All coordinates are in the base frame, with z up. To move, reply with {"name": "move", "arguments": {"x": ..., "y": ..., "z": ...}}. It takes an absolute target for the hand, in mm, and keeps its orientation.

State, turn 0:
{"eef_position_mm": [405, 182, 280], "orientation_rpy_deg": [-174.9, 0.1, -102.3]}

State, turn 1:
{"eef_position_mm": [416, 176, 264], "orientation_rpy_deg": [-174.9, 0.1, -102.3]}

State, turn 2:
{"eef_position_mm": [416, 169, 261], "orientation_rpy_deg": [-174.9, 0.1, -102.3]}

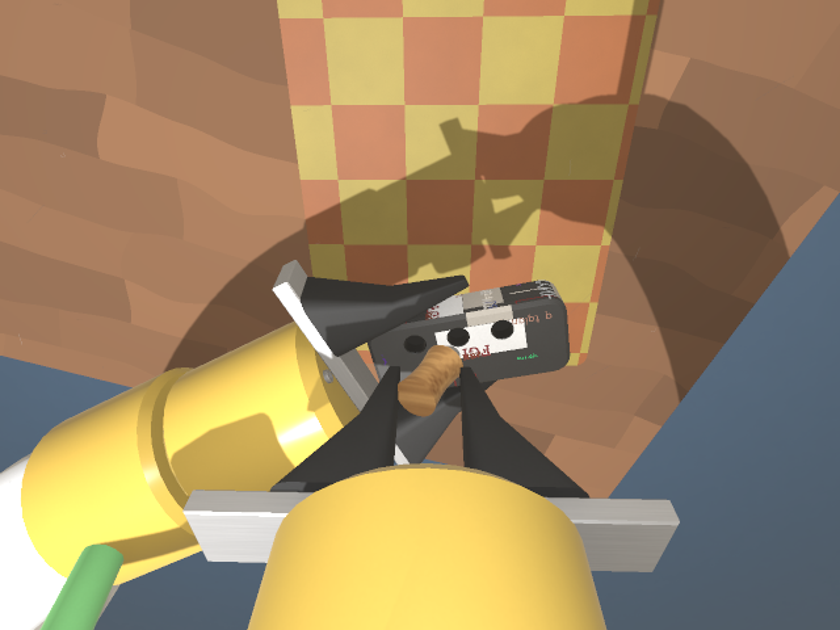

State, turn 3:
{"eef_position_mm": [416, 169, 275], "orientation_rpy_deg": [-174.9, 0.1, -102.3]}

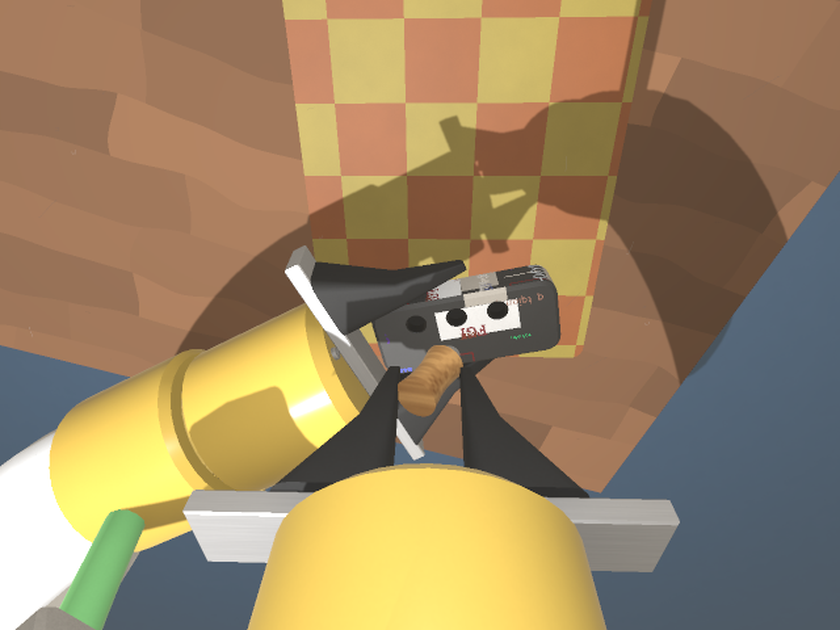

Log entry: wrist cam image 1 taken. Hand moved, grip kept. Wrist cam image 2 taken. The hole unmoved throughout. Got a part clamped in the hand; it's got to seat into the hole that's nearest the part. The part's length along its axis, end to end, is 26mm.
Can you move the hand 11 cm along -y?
{"name": "move", "arguments": {"x": 416, "y": 59, "z": 275}}
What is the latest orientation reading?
[-174.9, 0.1, -102.3]
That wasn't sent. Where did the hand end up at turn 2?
[416, 169, 261]
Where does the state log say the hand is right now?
[416, 169, 275]
